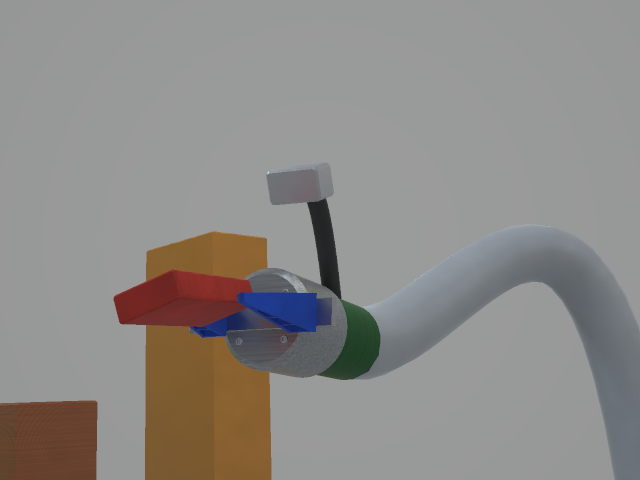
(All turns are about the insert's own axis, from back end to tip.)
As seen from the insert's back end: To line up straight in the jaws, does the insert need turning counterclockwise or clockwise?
Counterclockwise
